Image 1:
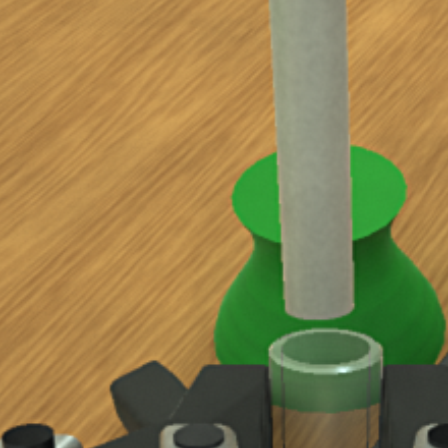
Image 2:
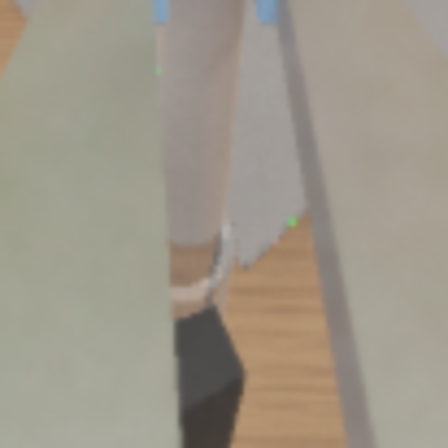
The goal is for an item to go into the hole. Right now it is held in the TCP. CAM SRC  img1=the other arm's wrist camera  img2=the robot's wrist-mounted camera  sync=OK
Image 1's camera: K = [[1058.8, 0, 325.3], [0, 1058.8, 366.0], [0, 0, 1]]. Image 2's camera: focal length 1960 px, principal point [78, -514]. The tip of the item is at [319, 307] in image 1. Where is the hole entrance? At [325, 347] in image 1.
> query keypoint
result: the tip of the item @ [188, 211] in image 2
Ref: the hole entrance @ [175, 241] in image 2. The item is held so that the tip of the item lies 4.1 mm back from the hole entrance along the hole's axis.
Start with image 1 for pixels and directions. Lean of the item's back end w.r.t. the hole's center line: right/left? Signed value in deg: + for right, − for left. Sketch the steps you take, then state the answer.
Tip at [319, 307]
30 mm back along its center line: [308, 14]
If it were straight, that would be at [318, 13]
The difference has a component of 10.4 px left
At about 10.41 px/mm, that's 10.4 / 10.41 = 1.0 mm
Its back end leans asin(1.0 / 30) = 2° that way, so its tip points right
Final answer: -2
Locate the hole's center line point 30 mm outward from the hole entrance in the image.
[325, 59]
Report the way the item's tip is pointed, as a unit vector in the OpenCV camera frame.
[0.03, 0.91, 0.41]
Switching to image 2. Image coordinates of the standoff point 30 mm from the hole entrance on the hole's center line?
[198, 86]
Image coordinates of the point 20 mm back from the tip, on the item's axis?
[196, 103]
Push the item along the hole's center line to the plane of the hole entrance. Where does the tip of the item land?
[185, 230]
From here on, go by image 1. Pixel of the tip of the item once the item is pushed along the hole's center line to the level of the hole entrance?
[319, 343]
